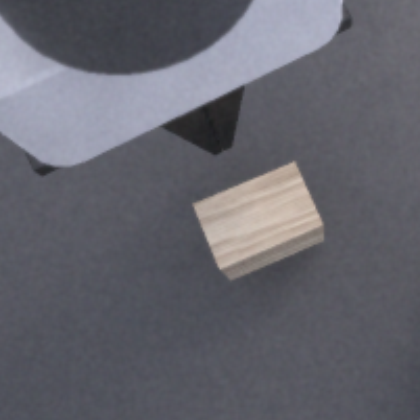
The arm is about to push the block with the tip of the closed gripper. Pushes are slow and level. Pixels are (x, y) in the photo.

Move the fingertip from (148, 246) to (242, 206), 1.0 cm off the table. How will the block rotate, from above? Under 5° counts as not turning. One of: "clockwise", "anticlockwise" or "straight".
clockwise
